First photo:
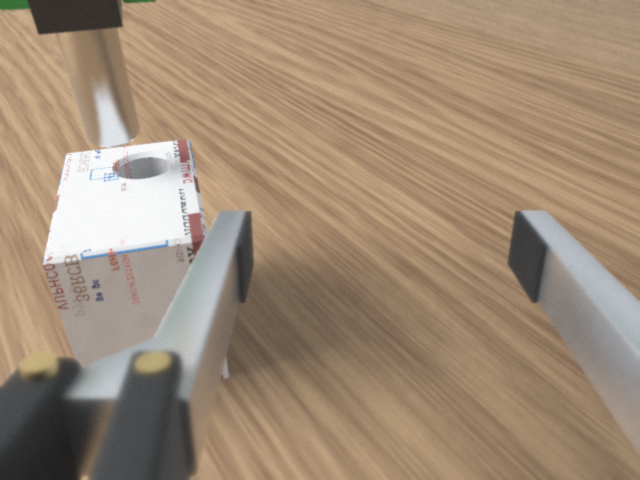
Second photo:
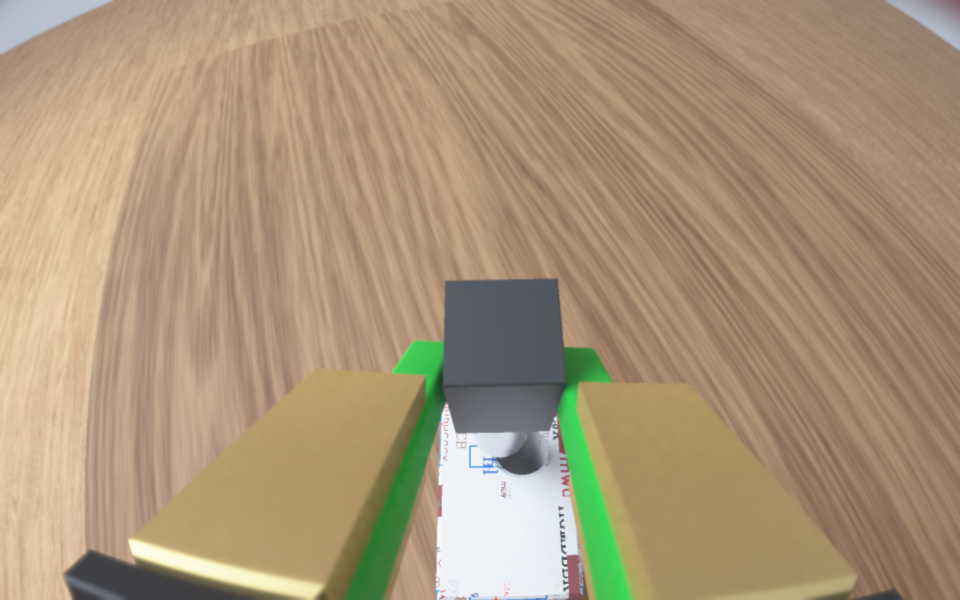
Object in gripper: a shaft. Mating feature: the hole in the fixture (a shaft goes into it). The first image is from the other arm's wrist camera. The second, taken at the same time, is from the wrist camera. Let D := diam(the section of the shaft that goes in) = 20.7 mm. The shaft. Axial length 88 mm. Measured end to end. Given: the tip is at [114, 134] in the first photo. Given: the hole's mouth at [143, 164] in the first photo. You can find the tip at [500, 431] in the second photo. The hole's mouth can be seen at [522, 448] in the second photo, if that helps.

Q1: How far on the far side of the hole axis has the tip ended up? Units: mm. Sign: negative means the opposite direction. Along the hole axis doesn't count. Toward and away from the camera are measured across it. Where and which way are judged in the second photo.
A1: +0.4
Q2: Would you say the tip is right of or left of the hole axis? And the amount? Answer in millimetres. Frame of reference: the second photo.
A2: left, 9.1 mm
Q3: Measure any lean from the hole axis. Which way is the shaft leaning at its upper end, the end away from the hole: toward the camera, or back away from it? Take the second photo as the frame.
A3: Toward the camera
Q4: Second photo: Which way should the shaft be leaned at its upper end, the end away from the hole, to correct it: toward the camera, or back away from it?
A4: Back away from it
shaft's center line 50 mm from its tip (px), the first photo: [81, 10]
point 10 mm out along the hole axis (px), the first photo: [139, 142]
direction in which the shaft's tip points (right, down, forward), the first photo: [-0.01, 0.73, 0.69]
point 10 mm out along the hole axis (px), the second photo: [523, 438]
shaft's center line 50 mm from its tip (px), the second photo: [501, 387]
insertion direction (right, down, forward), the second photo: [0.01, 0.62, 0.79]
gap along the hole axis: 14.0 mm
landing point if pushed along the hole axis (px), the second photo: [499, 445]
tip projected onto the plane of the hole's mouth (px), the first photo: [121, 165]
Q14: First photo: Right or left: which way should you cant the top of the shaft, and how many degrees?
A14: Right, 2 degrees
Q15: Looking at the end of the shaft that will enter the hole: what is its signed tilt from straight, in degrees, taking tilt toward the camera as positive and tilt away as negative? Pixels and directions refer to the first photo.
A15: -9°
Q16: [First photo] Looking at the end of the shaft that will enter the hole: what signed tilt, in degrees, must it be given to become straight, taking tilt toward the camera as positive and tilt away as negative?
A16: 9°
